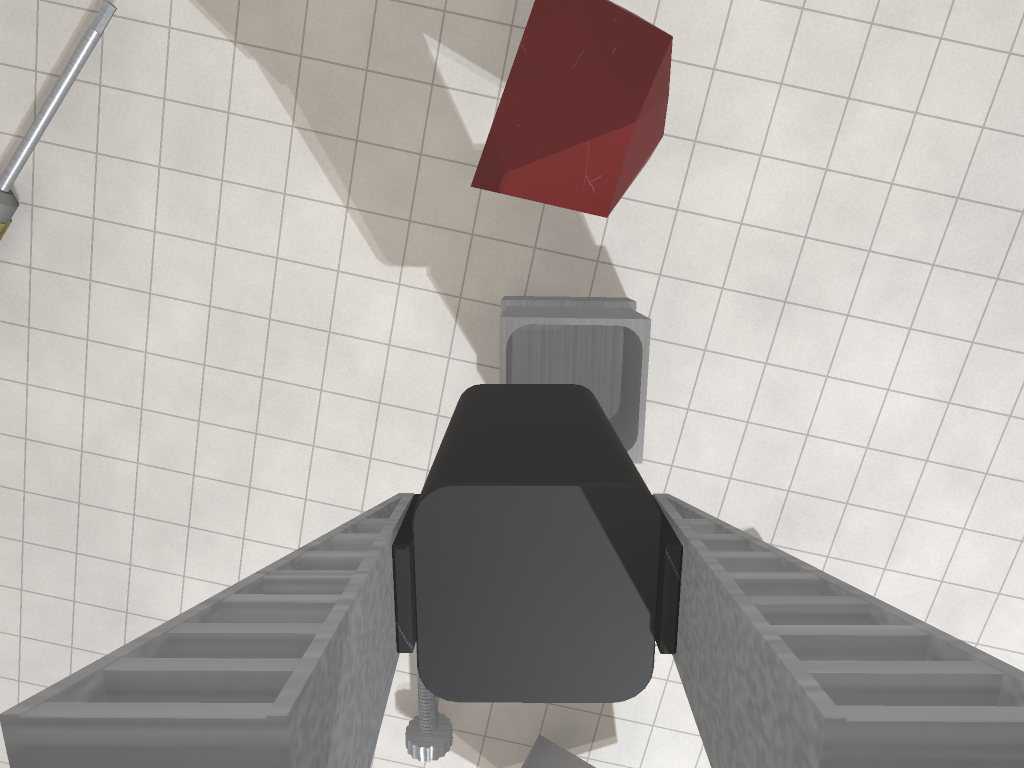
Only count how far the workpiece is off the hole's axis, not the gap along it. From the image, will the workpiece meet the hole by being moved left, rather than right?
No

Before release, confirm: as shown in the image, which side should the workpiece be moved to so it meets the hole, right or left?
Right

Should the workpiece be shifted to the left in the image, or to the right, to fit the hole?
It should be shifted to the right.

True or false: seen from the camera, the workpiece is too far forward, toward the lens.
False

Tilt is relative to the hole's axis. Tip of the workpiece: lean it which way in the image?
Right
